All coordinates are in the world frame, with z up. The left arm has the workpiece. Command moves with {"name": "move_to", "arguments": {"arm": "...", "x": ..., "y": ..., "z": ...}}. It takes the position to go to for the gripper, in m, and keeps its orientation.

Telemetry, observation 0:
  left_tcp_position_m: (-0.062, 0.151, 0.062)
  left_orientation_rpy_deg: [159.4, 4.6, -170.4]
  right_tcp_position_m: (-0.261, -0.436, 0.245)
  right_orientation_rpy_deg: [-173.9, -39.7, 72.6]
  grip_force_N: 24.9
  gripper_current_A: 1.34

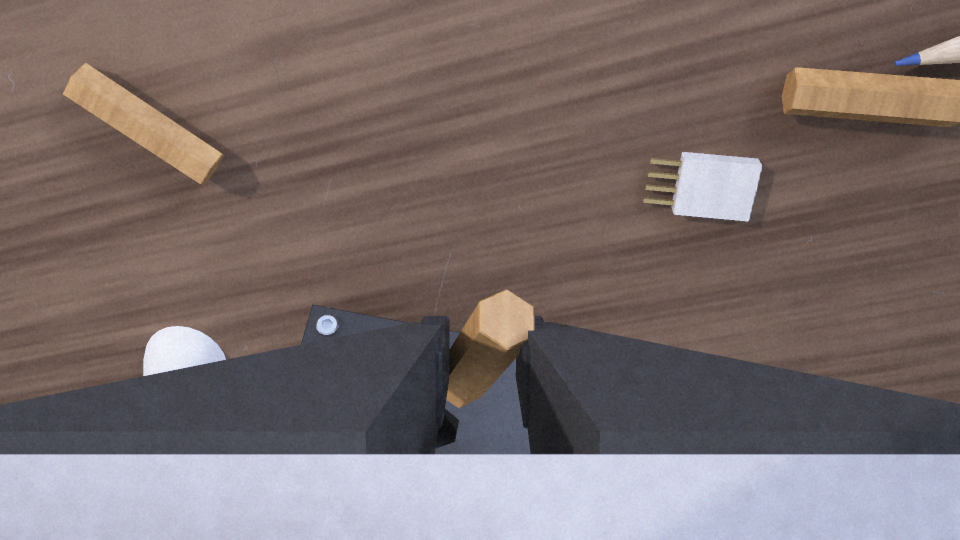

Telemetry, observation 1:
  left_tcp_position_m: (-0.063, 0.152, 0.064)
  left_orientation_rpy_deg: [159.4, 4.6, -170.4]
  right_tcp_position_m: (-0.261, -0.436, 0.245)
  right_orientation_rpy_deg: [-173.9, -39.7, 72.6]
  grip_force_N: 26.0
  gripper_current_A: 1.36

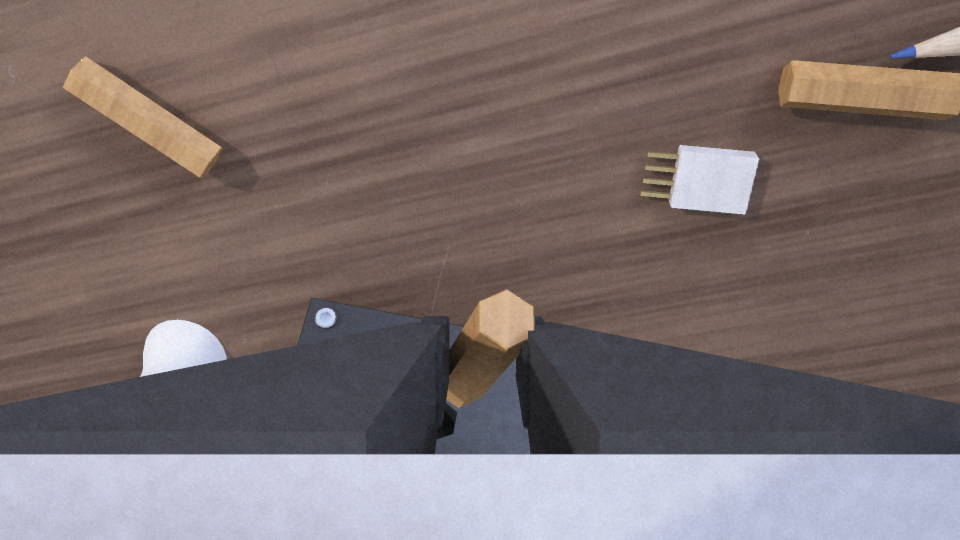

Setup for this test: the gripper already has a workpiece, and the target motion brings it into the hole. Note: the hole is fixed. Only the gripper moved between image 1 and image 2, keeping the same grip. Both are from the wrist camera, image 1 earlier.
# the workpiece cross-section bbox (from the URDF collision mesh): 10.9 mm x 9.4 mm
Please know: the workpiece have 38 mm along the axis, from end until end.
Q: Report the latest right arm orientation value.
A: [-173.9, -39.7, 72.6]
